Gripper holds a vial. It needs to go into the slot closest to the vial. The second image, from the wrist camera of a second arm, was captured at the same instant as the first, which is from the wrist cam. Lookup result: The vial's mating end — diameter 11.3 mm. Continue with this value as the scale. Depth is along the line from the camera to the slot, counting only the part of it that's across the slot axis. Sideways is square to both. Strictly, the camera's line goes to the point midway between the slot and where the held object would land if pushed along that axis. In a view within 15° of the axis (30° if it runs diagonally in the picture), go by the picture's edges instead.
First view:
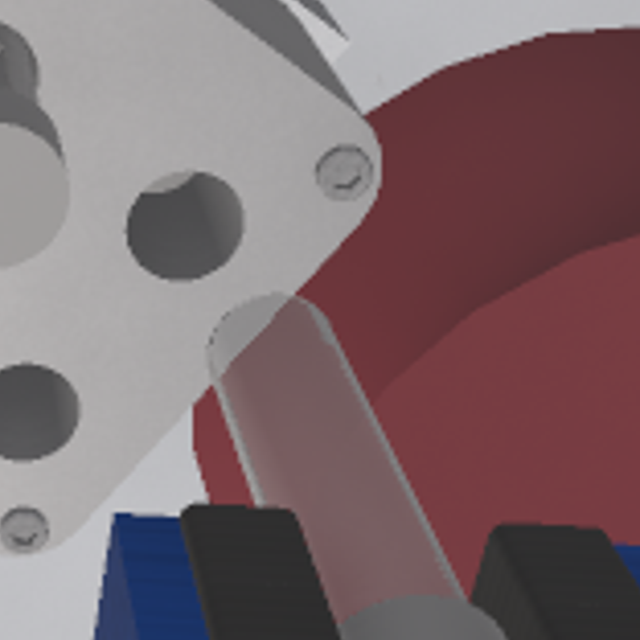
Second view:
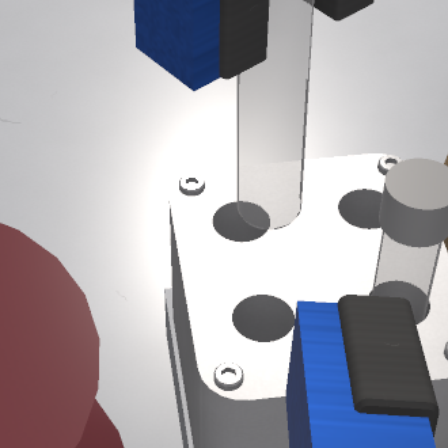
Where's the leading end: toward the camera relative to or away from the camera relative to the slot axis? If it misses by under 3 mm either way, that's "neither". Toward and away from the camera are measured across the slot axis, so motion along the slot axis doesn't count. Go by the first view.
neither

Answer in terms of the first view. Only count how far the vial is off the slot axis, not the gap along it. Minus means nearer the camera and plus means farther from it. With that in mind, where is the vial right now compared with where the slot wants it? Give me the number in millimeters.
-0.9 mm

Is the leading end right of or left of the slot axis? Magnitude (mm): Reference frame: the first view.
Right, 3.4 mm

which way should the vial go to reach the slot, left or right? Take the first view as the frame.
left

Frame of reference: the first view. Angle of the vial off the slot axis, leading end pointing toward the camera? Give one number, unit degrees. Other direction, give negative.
1.1
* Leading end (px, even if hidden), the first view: (268, 346)
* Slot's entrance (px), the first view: (185, 226)
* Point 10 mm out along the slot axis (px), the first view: (198, 264)
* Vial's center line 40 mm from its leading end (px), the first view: (373, 597)
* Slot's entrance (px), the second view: (263, 317)
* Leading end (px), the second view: (269, 209)
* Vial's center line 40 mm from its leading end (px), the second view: (274, 16)
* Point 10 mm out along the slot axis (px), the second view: (265, 284)
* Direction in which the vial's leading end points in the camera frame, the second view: [0.04, 0.65, 0.76]
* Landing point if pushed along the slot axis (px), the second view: (261, 331)
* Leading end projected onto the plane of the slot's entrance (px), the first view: (212, 207)
